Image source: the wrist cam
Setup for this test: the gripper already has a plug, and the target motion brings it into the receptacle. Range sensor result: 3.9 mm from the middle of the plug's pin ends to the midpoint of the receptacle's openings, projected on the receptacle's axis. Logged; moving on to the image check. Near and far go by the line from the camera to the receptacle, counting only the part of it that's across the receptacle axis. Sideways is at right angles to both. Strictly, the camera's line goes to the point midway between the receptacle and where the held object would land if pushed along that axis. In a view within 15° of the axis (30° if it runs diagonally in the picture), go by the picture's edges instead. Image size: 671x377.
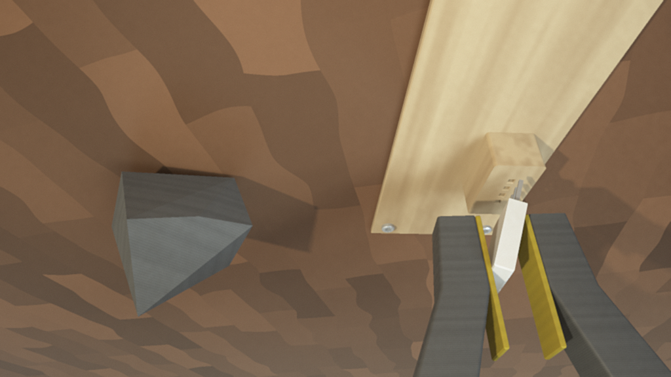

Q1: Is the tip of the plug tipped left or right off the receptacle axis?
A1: Right
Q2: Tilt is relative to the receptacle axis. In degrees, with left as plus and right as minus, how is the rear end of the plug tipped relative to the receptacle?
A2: +21°
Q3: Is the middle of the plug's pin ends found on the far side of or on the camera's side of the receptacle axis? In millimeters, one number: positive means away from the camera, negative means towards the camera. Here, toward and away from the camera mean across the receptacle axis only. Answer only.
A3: -5.0
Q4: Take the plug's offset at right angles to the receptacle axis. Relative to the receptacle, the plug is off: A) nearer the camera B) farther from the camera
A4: A
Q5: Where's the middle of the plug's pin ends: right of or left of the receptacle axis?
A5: Right
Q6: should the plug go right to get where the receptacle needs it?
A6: no
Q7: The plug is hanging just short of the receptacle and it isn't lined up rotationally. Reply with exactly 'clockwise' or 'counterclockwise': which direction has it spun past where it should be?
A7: counterclockwise
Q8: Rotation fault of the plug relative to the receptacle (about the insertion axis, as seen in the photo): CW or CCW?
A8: CCW
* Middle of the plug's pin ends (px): (515,192)
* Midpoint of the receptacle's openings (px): (504,191)
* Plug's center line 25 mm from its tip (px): (497,272)
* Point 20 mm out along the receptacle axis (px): (521,255)
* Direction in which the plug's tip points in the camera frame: [0.37, -0.77, 0.52]
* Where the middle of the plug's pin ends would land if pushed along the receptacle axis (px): (511,180)
